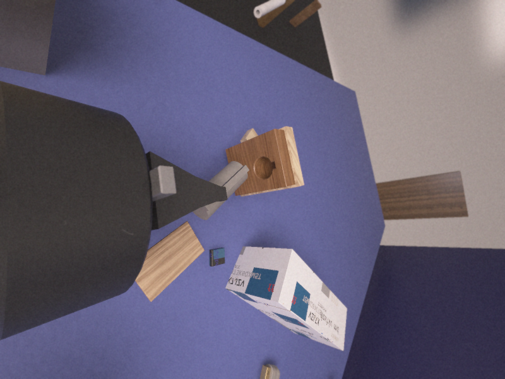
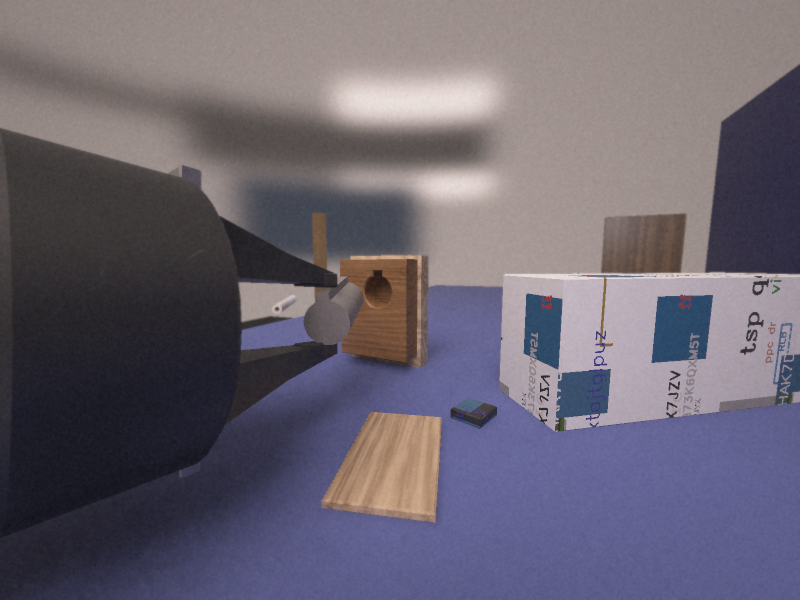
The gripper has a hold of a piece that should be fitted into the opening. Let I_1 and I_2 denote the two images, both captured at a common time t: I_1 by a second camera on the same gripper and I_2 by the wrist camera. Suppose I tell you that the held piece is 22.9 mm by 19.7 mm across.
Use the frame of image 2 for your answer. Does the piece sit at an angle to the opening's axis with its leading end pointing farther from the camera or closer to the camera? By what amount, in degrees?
Farther, 26.6 degrees

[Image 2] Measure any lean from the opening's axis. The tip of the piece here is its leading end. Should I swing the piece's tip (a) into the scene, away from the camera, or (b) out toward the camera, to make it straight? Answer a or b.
b

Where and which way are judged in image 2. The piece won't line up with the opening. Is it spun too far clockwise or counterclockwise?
It's spun 4.1° too far counterclockwise.

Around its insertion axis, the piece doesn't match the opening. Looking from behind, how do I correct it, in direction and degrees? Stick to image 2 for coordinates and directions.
Clockwise by 4.1°

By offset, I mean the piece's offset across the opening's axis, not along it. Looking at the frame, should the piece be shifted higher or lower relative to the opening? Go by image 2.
Higher

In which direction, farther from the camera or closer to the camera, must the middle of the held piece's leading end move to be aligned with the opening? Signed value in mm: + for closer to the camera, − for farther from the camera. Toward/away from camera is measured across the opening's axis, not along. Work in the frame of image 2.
0.2
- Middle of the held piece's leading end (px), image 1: (238, 171)
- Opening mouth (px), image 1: (262, 168)
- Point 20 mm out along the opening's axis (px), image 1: (249, 169)
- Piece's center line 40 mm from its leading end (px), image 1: (206, 201)
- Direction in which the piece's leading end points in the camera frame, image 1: [0.54, -0.60, 0.59]
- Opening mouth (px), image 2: (377, 292)
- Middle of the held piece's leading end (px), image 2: (346, 298)
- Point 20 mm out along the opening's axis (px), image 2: (359, 294)
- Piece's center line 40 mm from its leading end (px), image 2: (331, 317)
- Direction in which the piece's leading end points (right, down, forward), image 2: [0.00, -0.21, 0.98]
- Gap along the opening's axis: 33.2 mm
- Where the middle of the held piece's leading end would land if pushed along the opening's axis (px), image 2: (377, 294)
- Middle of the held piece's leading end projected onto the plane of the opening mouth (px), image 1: (261, 168)
